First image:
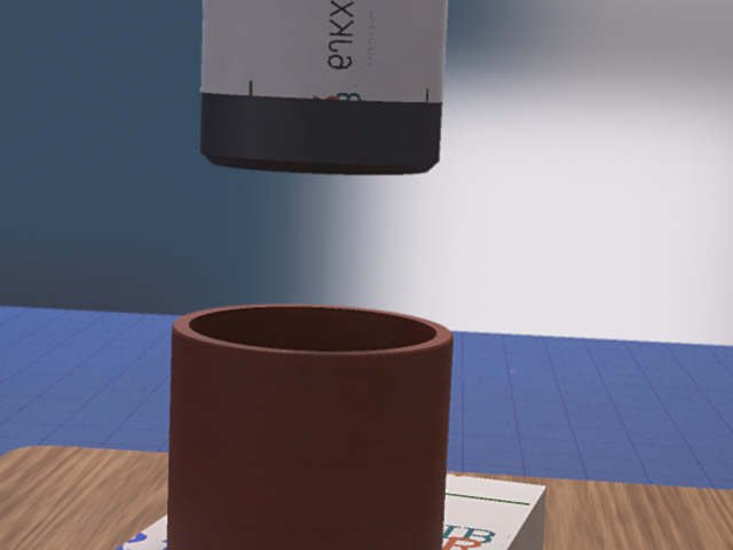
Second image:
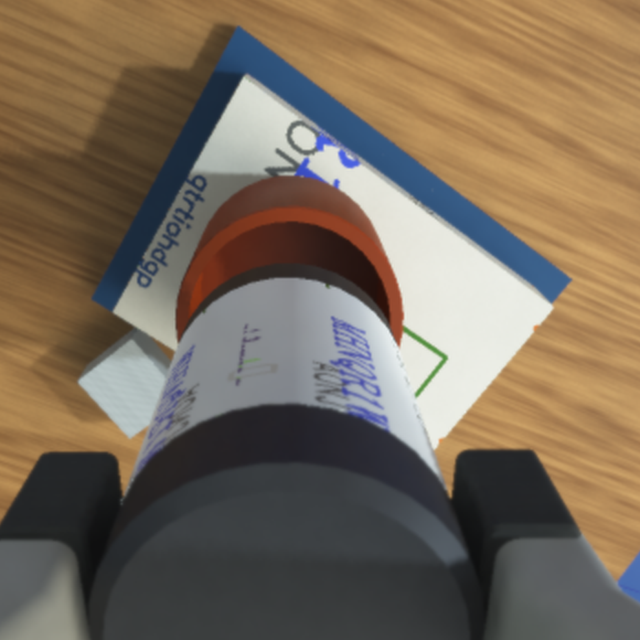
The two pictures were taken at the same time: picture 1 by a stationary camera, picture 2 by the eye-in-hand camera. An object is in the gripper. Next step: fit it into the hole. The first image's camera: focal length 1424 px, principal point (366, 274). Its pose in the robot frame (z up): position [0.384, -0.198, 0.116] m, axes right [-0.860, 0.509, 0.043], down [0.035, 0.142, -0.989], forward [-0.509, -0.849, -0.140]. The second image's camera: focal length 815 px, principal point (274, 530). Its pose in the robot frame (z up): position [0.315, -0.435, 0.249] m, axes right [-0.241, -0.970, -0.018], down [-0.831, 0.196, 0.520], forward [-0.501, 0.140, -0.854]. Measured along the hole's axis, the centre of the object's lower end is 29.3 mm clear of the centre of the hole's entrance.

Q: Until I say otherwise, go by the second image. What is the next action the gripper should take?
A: It's lined up and straight, so push it straight in.
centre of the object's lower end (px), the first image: (319, 166)
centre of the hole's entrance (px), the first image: (313, 327)
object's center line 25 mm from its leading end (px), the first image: (325, 25)
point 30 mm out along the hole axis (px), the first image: (319, 162)
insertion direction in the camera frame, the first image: [-0.04, 0.99, 0.14]
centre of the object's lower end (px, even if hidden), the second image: (287, 373)
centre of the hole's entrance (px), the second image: (289, 327)
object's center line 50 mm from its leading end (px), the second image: (286, 500)
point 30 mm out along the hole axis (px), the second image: (288, 375)
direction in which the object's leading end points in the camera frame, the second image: [0.02, -0.52, 0.85]
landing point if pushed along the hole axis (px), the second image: (287, 327)
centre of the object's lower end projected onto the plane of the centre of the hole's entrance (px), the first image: (313, 327)
